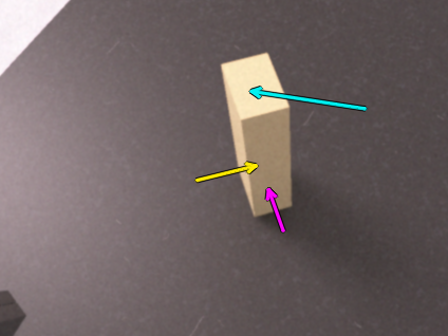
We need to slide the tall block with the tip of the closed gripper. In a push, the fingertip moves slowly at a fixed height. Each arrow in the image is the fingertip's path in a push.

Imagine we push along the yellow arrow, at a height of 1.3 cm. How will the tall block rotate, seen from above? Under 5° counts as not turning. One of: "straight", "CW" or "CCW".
CW
